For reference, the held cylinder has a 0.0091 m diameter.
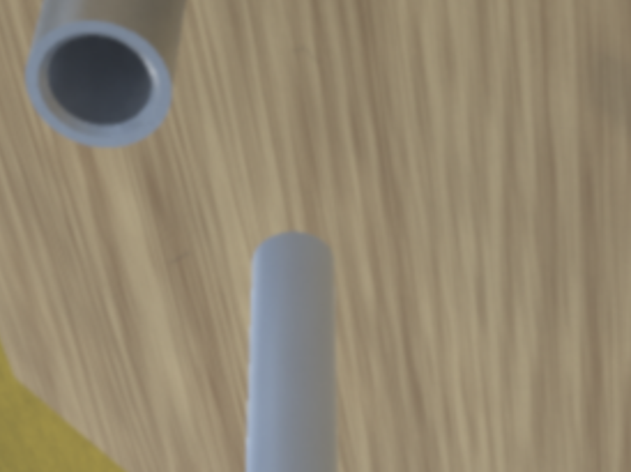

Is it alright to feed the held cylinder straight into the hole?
Not yet. Swing the held cylinder's back end 2° to the left, pivoting on its tip. Shift the held cylinder 23 mm to the left and 10 mm toward the viewer. Then push it straight in.
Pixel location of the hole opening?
(98, 86)
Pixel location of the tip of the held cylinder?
(293, 263)
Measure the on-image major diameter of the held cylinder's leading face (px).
82 px
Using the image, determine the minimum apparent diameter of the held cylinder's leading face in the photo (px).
62 px
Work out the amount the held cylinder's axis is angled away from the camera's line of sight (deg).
42°
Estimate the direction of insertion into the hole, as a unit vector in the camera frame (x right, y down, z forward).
[0.04, -0.78, 0.63]
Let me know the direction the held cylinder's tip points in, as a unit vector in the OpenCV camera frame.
[0.01, -0.79, 0.61]
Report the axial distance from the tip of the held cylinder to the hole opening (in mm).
13 mm
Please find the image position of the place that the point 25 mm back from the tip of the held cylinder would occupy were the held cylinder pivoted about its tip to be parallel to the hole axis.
(283, 428)
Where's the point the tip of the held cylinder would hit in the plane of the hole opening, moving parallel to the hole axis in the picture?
(298, 192)
